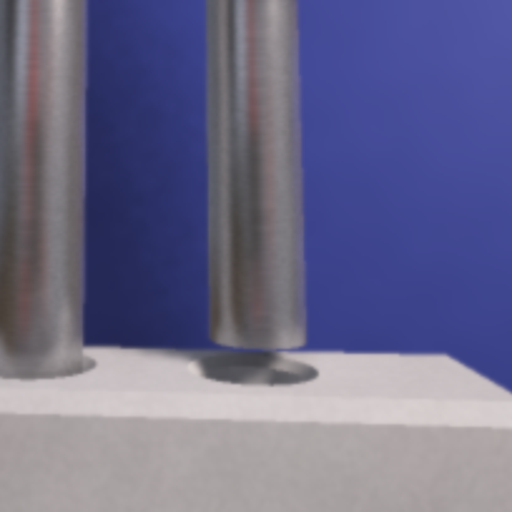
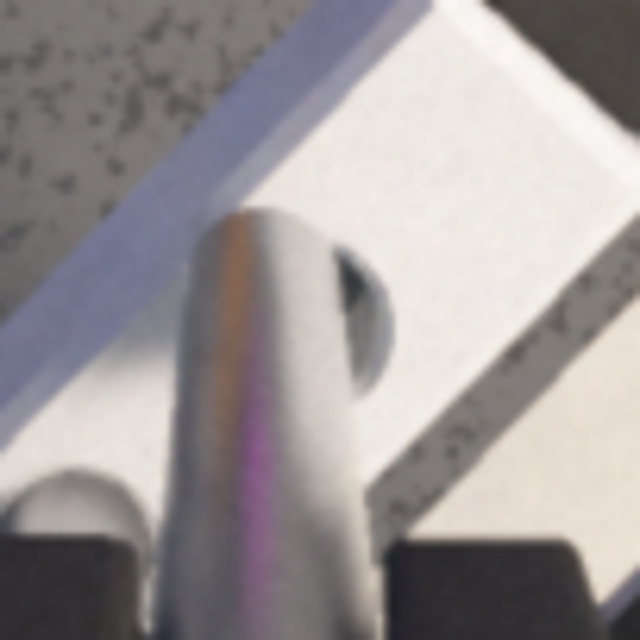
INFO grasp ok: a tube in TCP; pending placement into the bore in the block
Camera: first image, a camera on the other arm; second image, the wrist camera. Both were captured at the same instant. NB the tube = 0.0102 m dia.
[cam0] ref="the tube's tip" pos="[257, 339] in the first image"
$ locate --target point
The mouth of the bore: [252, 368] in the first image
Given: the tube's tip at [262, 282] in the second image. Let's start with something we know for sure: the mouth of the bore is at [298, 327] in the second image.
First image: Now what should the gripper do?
Move the tube 0.6 mm left and 4.5 mm towards the camera. Then push it straight in.
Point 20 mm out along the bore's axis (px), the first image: [248, 170]
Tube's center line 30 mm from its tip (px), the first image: [252, 64]
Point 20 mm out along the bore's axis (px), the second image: [305, 466]
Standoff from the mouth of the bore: 2.1 mm
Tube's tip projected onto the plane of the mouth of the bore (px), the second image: [262, 271]
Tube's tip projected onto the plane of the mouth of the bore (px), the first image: [257, 359]
